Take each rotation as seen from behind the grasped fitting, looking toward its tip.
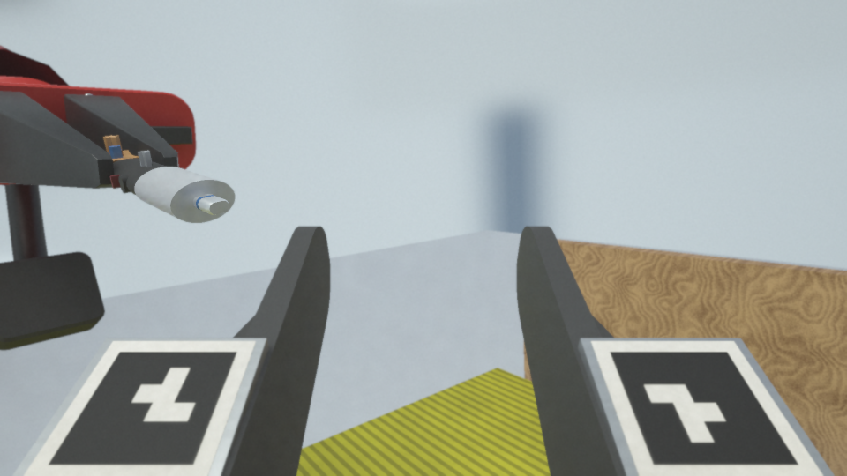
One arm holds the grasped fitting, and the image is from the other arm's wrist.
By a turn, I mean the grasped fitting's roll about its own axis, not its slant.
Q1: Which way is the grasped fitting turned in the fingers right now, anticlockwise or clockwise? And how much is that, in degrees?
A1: Clockwise, 7 degrees
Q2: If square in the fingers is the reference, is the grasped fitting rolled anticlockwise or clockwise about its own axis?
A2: Clockwise
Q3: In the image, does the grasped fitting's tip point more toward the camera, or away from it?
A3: Toward
